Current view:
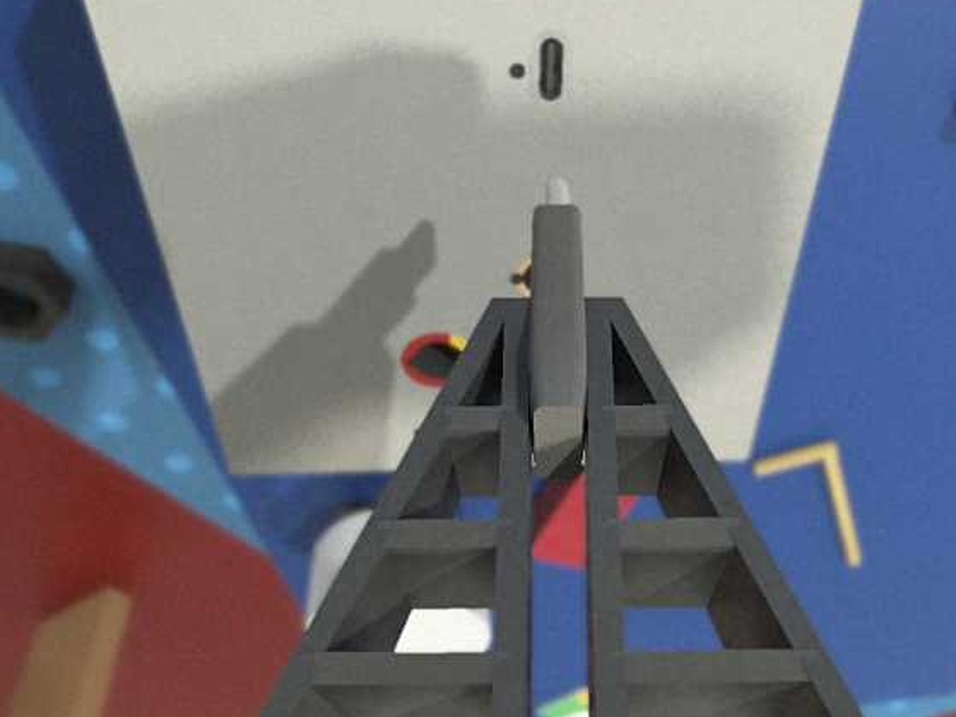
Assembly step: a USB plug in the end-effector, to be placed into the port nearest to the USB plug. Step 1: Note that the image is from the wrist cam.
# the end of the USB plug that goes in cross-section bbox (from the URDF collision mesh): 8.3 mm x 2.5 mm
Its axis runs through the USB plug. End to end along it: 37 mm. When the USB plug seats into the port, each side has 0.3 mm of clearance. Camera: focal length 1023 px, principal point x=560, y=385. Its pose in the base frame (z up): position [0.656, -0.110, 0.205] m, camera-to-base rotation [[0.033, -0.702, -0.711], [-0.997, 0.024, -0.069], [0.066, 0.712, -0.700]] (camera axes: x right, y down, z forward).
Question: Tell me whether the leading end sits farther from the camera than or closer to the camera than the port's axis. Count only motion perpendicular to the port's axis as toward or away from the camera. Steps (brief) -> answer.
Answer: Leading end at x=556, y=209, port at x=551, y=70
Gap along the axis ≈ 27.3 mm
Pushed straight in, it lands at x=543, y=85
Its miss has a component of 14.7 px farther from the camera
Scale that way ≈ 7.06 px/mm
Offset = 14.7 / 7.06 = 2.1 mm
=> Farther
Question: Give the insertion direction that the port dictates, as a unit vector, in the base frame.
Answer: [0.00, 0.00, -1.00]
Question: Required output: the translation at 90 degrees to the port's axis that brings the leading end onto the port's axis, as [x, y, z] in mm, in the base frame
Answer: [2.2, -0.9, 0.0]
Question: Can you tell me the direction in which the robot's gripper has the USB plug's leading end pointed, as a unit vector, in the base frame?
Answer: [-0.06, -0.06, -1.00]
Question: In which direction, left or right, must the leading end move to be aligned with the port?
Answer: Right
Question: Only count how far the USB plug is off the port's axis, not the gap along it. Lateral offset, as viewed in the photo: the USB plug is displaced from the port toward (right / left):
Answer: Left
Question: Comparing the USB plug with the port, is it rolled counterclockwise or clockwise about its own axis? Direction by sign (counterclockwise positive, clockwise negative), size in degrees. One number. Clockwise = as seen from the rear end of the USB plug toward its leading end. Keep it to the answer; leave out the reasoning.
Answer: 2
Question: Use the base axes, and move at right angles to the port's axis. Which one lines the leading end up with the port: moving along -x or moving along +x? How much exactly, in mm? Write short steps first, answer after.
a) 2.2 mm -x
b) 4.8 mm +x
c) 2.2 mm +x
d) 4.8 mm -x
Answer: Move right ≈ 1.2 mm, along [0.13, -0.99, 0.00]
Move farther from the camera ≈ -2.1 mm, along [-0.99, -0.13, 0.00]
x: 1.2 × 0.13 + -2.1 × -0.99 = 2.2 mm
=> c
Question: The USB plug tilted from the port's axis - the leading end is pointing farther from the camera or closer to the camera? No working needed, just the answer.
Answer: Farther
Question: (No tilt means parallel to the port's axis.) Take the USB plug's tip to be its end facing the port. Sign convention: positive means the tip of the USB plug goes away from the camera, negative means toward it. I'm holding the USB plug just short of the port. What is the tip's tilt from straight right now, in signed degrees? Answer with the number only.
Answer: 4
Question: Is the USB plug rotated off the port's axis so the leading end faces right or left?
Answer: Right
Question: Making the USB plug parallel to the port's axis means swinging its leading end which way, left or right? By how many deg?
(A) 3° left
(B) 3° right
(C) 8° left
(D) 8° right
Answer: A
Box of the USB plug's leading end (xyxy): [545, 177, 568, 240]
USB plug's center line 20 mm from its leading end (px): x=557, y=321
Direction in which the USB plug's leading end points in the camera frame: [-0.01, -0.67, 0.75]
